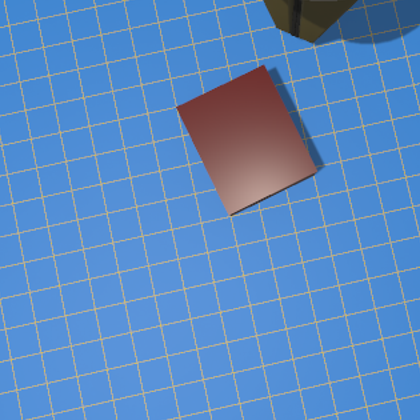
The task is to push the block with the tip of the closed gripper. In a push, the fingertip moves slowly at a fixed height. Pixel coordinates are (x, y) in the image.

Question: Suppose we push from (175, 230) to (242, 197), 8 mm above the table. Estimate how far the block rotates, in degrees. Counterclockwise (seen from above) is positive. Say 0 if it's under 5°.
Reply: 24
